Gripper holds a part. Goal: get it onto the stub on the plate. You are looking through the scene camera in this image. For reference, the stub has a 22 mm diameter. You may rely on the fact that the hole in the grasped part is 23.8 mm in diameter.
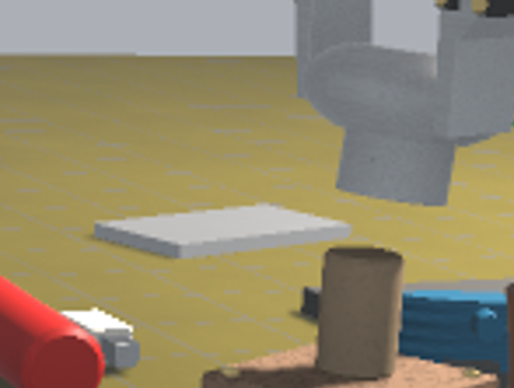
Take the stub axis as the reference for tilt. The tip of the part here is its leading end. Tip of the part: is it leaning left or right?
Left.
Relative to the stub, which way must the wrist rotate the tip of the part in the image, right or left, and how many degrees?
Right, 5 degrees
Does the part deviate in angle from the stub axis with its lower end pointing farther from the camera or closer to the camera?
Closer
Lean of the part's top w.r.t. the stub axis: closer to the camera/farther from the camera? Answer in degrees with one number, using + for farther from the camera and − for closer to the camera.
5
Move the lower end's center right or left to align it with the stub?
Left
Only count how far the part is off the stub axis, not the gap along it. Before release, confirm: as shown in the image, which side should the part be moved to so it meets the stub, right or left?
Left
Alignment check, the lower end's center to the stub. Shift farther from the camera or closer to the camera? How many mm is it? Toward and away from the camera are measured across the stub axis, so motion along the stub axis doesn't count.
Unclear from this view: somewhere between 15.0 mm closer and 6.0 mm farther. A closer look or another angle would help.
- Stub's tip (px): (364, 252)
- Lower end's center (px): (390, 196)
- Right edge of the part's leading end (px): (446, 205)
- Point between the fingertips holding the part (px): (400, 113)
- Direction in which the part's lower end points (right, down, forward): [-0.15, 0.98, 0.10]
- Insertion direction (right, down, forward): [-0.06, 0.98, 0.17]
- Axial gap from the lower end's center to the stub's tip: 15.2 mm
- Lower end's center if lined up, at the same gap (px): (369, 197)
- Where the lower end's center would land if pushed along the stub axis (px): (386, 251)
